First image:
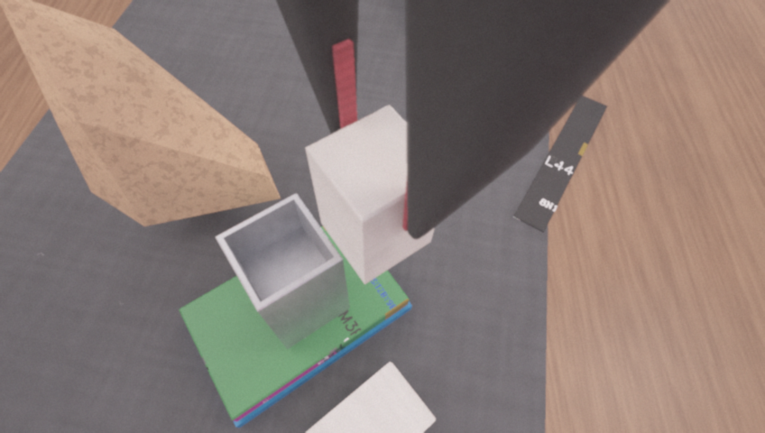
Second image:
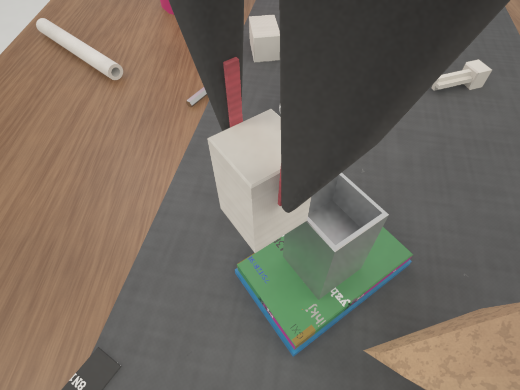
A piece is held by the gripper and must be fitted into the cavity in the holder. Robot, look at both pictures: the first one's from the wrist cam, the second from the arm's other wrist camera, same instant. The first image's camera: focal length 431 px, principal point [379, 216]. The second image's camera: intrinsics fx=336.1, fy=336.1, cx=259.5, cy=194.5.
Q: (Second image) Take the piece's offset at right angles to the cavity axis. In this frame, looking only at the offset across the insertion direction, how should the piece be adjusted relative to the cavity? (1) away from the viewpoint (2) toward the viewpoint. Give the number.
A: 1
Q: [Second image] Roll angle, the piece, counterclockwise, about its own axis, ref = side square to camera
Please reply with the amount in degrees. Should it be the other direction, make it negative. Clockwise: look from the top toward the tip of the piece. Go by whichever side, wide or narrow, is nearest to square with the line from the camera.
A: 34
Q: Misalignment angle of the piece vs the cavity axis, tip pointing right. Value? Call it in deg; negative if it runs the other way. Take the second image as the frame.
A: 0
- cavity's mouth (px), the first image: [278, 247]
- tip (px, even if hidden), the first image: [375, 233]
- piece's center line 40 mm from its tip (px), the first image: [377, 157]
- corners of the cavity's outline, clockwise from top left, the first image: [223, 237], [293, 199], [334, 257], [260, 302]
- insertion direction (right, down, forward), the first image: [-0.02, 0.49, 0.87]
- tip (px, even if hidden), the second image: [263, 215]
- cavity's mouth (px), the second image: [337, 207]
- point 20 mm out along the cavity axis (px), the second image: [346, 175]
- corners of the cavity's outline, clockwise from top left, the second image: [293, 201], [339, 174], [382, 213], [335, 245]
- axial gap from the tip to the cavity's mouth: 0.1 cm
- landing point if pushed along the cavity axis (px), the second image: [263, 216]
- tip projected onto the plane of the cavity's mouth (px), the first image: [375, 235]
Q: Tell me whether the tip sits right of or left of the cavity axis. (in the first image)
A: right
